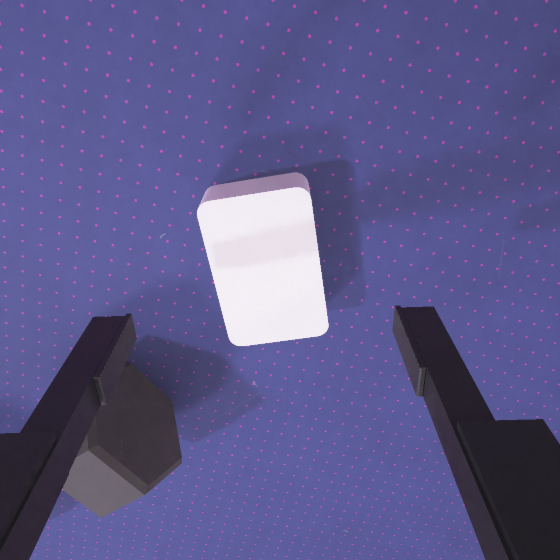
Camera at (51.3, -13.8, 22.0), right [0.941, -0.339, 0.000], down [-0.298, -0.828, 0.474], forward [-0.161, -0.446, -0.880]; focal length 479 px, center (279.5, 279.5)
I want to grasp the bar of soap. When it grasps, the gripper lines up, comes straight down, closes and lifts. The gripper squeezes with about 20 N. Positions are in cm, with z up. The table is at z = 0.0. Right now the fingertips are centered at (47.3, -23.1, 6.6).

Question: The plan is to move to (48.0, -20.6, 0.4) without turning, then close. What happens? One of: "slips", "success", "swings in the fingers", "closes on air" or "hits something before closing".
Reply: success

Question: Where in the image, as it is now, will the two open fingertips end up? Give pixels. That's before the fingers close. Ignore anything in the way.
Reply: (157, 206) and (367, 199)

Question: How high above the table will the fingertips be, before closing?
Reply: 0.4 cm

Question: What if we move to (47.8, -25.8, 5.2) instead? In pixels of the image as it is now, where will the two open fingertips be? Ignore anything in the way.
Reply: (184, 352) and (414, 345)

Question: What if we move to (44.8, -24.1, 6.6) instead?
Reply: (91, 362) and (338, 355)
